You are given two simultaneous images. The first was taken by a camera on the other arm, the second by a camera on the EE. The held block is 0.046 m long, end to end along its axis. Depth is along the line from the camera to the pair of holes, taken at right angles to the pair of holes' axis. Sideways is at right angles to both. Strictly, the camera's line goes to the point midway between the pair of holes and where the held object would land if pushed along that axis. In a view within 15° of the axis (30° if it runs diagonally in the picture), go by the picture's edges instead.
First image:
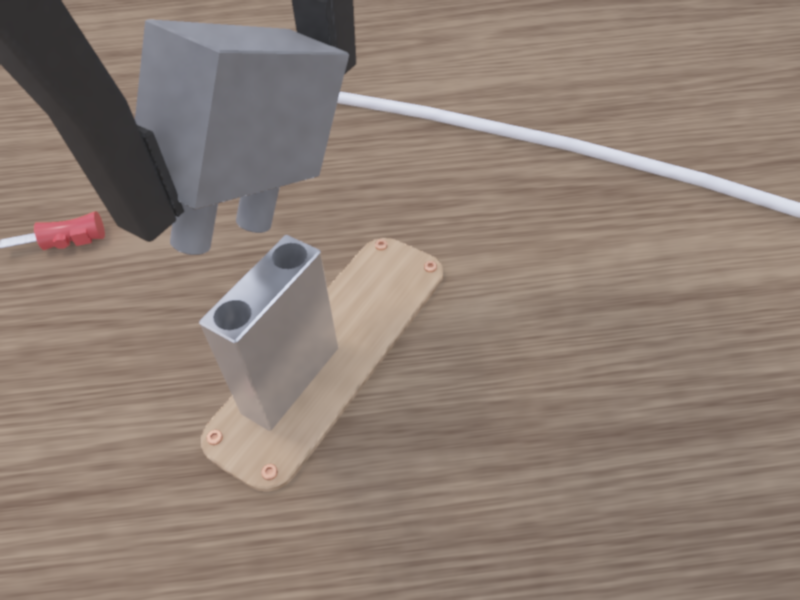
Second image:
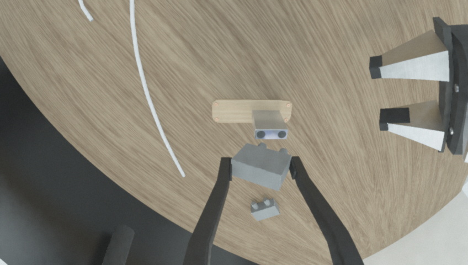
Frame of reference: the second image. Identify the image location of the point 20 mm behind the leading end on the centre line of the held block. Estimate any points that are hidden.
(266, 159)

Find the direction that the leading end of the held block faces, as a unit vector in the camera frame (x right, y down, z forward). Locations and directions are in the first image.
[-0.28, 0.84, 0.46]

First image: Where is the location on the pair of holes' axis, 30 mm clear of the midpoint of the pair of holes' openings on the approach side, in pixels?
(234, 194)

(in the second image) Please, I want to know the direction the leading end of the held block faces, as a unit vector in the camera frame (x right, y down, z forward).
[0.49, -0.42, 0.77]

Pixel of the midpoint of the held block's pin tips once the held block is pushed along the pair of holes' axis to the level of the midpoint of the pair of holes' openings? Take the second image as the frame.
(271, 140)

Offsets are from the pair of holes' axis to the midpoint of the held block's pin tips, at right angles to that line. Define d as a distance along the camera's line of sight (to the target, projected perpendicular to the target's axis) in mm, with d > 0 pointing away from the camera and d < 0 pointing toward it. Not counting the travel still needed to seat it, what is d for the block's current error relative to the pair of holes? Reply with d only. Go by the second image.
7.8

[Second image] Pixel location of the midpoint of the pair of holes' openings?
(271, 134)

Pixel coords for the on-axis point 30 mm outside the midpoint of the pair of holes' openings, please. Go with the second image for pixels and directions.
(276, 152)

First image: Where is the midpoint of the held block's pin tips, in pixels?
(223, 235)

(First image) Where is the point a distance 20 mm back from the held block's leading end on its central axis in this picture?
(237, 156)

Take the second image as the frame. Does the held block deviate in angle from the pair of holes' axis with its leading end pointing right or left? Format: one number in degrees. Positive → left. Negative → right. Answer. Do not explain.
-26

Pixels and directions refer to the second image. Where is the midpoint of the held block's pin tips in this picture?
(273, 148)

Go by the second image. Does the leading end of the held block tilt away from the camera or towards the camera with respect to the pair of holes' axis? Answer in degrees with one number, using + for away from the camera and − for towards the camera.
14

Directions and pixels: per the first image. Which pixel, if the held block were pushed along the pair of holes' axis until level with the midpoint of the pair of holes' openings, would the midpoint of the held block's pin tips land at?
(236, 272)

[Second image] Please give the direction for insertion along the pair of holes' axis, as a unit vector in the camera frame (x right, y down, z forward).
[0.00, -0.54, 0.84]

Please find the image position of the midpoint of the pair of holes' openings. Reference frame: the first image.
(261, 284)

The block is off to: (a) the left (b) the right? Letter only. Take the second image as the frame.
a
